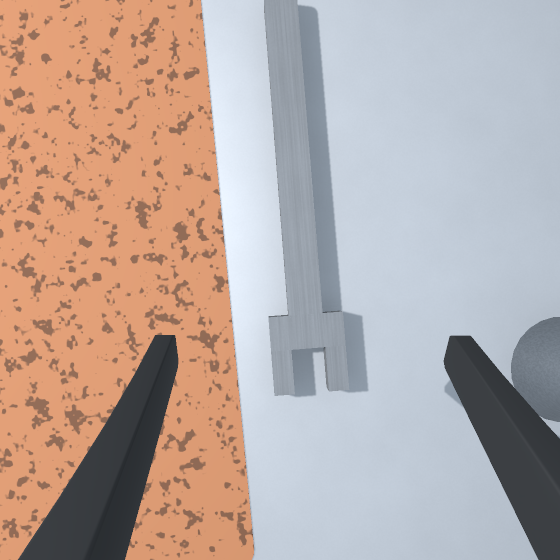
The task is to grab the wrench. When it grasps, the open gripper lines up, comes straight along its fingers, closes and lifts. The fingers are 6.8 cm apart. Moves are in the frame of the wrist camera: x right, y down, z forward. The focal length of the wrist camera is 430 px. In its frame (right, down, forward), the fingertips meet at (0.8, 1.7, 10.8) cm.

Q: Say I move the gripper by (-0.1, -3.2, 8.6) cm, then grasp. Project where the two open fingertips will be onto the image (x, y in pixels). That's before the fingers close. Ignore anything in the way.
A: (220, 247) and (371, 248)

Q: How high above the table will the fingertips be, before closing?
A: 0.9 cm

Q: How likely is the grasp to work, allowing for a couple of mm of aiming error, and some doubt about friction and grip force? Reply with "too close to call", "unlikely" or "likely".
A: likely
